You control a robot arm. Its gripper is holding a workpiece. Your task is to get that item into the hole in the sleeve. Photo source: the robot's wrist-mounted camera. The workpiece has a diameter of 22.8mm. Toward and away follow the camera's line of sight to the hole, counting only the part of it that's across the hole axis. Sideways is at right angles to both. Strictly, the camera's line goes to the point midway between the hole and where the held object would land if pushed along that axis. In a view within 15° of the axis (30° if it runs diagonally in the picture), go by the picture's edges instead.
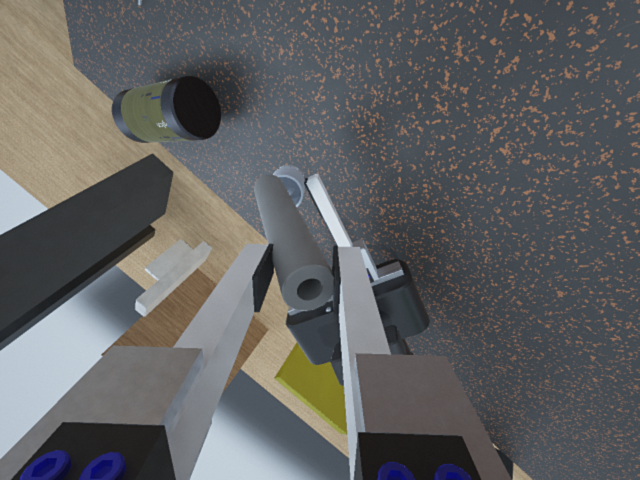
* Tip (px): (269, 189)
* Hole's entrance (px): (284, 193)
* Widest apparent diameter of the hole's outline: 34 px
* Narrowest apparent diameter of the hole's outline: 32 px
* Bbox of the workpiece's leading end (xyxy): [254, 174, 284, 203]
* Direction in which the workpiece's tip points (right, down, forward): [-0.27, -0.46, 0.85]
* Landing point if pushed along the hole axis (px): (272, 183)
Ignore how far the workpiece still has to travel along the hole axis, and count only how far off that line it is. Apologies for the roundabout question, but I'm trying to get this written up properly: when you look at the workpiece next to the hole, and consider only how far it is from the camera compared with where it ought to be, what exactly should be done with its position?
Move it farther from the camera
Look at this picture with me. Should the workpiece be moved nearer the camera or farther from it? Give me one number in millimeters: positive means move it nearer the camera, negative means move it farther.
-2.8 mm
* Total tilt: 17°
